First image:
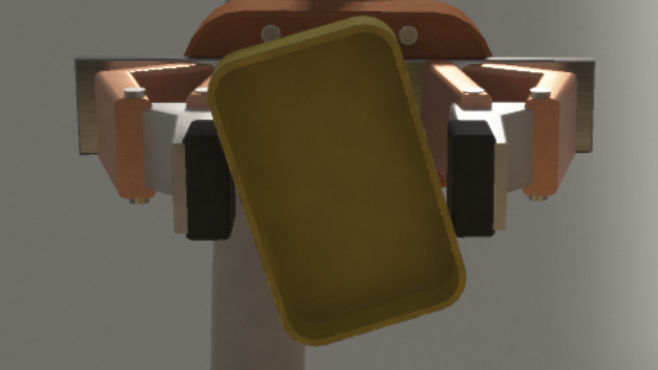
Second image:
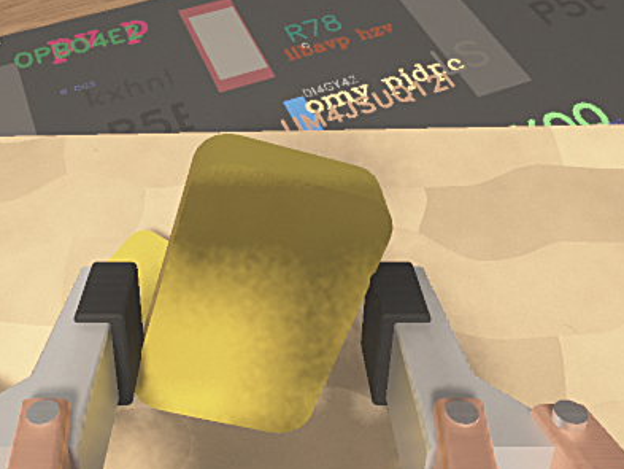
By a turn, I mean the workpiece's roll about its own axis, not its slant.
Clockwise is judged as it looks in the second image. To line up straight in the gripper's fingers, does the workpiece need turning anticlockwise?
yes
